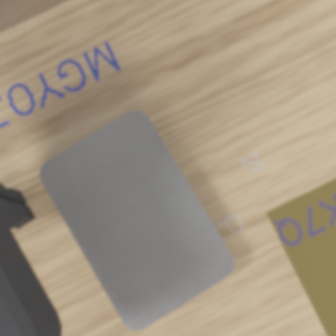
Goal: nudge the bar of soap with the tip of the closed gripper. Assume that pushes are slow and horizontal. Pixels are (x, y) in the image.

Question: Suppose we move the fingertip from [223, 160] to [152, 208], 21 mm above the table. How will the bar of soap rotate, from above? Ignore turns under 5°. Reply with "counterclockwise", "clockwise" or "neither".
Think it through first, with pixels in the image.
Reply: In the image, it goes mostly left.
The center of mass is at [139, 219].
The push's line passes through the center of mass.
Pushing left, through the center of mass, slides it with almost no turn.
Answer: neither
